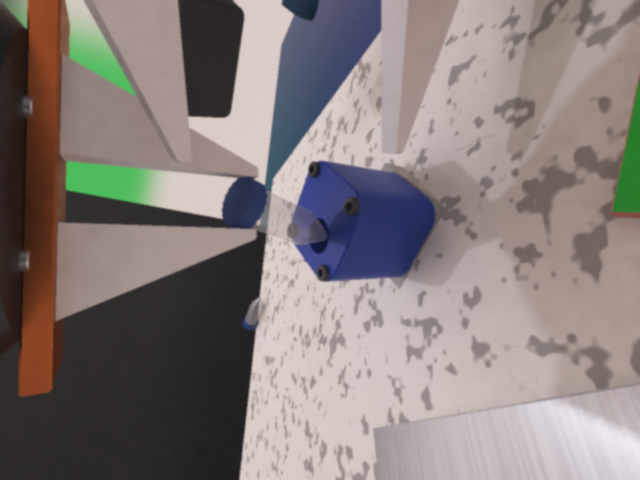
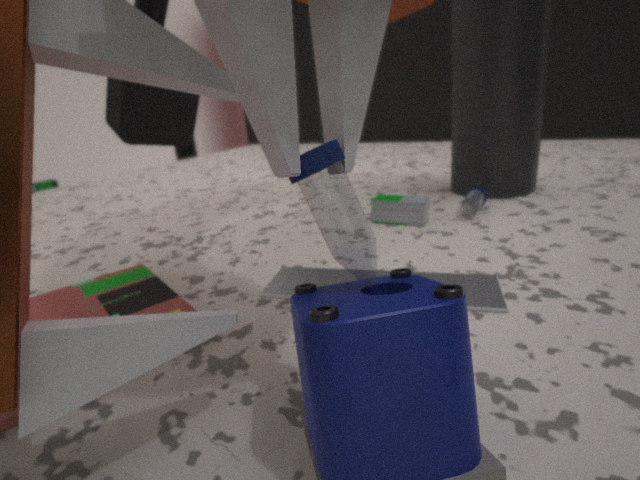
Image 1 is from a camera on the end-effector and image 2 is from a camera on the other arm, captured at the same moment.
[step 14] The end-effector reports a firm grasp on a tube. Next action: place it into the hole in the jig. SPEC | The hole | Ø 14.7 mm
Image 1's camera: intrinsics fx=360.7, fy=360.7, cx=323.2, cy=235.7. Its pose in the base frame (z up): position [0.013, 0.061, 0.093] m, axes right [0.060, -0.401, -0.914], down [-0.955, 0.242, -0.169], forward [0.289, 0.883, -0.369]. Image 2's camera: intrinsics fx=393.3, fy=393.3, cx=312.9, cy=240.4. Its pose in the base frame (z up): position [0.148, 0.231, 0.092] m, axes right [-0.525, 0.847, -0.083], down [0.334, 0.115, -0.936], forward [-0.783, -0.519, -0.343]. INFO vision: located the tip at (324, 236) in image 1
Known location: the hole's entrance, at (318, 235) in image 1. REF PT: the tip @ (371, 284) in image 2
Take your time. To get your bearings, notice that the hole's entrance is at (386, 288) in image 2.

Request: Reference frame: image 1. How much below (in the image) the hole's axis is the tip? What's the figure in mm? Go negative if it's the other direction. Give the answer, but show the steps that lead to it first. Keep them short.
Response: Tip at (324, 236), hole at (318, 235)
Gap along the axis ≈ 0.7 mm
Pushed straight in, it lands at (325, 236)
Its miss has a component of 0.4 px toward the bottom of the picture
Scale that way ≈ 2.48 px/mm
Offset = 0.4 / 2.48 = 0.2 mm
=> 0.2

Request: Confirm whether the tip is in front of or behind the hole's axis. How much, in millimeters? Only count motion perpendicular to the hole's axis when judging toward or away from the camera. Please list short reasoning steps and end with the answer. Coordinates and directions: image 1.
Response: Image 1: tip at (324, 236), hole at (318, 235)
Image 2: tip at (371, 284), hole at (386, 288)
Let g be the gap along the axis, d the offset away from image 1's camera, and s the offset downward in image 1
s ≈ 0.2 mm
In image 1 it looks -2.3 mm out along the axis: 0.83 g + 0.56 d = -2.3
In image 2 it looks 1.4 mm out along the axis: 0.97 g - 0.14 d + 0.18 s = 1.4
Solving: g = 0.7 mm, d = -5.1 mm
=> 5.1 mm in front

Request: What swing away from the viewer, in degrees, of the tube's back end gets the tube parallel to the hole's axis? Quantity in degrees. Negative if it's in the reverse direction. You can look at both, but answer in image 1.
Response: 11
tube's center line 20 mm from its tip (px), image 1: (286, 220)
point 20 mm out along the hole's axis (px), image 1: (274, 234)
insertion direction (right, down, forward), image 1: [0.82, 0.02, 0.57]
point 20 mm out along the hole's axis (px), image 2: (377, 217)
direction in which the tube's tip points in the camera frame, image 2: [0.43, 0.89, 0.13]
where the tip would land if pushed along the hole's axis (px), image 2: (372, 287)
